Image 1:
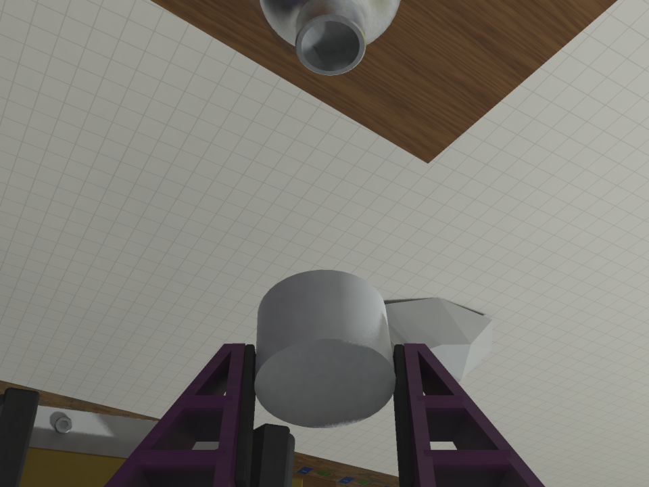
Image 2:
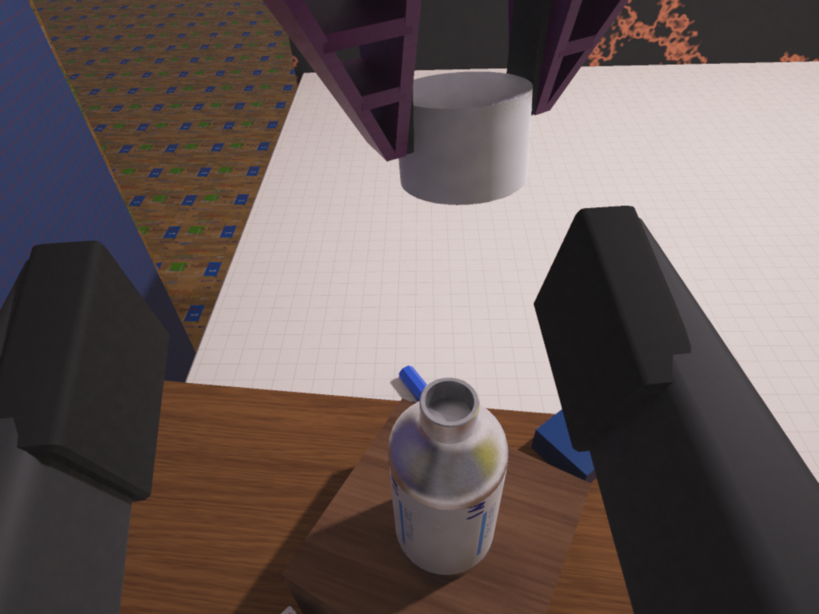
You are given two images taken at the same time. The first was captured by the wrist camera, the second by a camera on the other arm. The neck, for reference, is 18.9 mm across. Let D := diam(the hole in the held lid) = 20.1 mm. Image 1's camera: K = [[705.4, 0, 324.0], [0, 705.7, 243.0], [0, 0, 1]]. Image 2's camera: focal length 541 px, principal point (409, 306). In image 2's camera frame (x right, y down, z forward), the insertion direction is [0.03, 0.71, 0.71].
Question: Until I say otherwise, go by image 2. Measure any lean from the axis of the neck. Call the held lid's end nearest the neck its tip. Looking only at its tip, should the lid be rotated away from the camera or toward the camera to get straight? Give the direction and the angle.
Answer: Away from the camera, 9°
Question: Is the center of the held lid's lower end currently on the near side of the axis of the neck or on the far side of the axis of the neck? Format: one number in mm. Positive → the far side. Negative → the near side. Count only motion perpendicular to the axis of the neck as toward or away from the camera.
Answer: -5.0
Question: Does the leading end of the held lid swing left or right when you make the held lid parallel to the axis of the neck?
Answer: left
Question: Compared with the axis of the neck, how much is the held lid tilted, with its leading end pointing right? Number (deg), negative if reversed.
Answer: 3
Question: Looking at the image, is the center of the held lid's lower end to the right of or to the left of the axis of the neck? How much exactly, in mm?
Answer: right, 0.9 mm
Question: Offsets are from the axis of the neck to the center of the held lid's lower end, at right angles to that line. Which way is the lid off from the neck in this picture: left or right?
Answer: right
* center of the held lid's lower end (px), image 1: (321, 315)
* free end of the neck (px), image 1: (330, 46)
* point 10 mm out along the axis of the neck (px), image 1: (330, 69)
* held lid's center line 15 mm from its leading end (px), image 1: (324, 376)
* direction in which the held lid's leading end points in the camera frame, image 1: [-0.04, -0.65, 0.76]
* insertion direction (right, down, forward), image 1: [0.00, -0.76, 0.65]
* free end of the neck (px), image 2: (449, 400)
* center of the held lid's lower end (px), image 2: (463, 178)
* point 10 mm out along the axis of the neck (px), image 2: (450, 381)
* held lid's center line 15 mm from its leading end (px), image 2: (461, 100)
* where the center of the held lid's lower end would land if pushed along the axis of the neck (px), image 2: (451, 414)
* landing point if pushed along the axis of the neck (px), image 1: (322, 61)
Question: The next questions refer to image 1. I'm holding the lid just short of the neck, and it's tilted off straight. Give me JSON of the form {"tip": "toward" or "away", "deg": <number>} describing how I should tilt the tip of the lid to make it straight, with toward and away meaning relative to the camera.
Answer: {"tip": "toward", "deg": 9}
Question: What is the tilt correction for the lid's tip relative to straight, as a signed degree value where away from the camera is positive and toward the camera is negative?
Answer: -9°
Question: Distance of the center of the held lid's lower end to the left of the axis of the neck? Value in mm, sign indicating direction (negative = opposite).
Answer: 2.2
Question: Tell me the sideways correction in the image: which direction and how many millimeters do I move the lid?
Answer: Right, 2.2 mm
